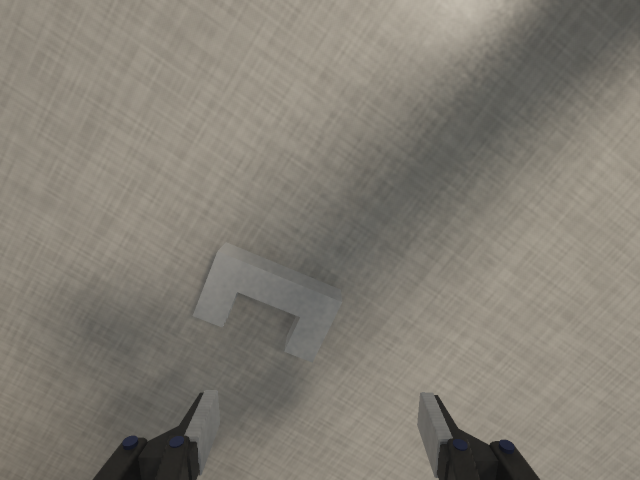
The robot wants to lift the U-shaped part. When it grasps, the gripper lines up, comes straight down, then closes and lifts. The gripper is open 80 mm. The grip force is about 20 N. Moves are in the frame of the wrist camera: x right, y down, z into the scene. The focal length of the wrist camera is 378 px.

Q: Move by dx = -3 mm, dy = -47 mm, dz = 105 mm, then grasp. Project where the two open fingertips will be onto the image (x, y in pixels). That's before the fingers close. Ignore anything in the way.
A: [255, 269] and [373, 270]

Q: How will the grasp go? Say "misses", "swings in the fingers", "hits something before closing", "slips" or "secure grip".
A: hits something before closing

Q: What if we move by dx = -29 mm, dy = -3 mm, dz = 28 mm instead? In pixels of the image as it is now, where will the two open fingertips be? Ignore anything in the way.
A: [174, 373] and [342, 375]

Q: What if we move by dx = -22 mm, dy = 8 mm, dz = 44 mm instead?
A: [200, 385] and [354, 386]
